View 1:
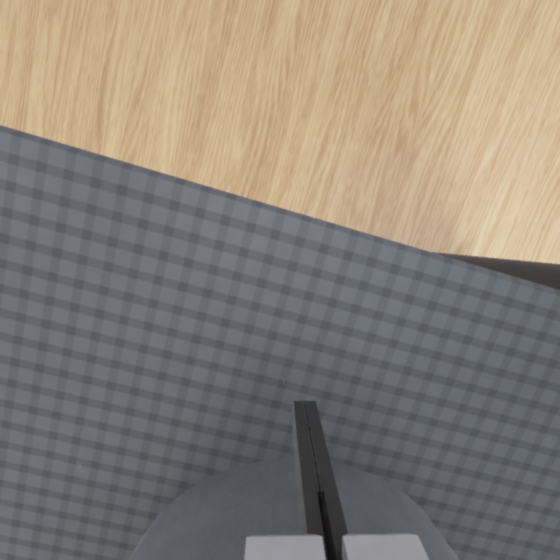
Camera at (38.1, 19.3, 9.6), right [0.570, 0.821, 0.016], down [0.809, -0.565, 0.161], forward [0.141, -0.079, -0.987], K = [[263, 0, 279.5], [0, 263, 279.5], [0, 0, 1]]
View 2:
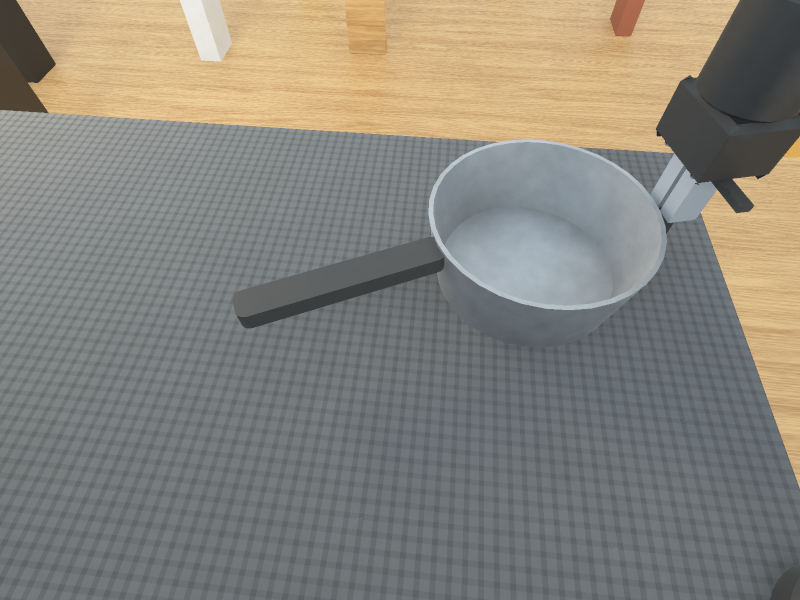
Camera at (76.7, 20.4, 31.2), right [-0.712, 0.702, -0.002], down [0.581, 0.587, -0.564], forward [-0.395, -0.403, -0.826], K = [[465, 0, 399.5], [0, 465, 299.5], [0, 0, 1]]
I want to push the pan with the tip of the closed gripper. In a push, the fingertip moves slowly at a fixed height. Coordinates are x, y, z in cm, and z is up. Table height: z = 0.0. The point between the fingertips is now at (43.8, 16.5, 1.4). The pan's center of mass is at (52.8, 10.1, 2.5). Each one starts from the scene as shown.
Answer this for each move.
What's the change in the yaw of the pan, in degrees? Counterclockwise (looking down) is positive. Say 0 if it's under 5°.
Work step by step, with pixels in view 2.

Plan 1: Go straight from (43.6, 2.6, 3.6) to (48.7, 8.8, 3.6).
Center of mass: (522, 253)
Path: (520, 147) to (543, 210)
Looking along the push, its line passes 2.3 cm left of the center of mass.
Pushing on the left turns it clockwise.
Answer: -8

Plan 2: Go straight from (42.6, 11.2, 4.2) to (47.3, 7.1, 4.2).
Center of mass: (522, 253)
Path: (610, 182) to (538, 185)
Looking along the push, its line passes 5.8 cm right of the center of mass.
Pushing on the right turns it counterclockwise.
Answer: 22
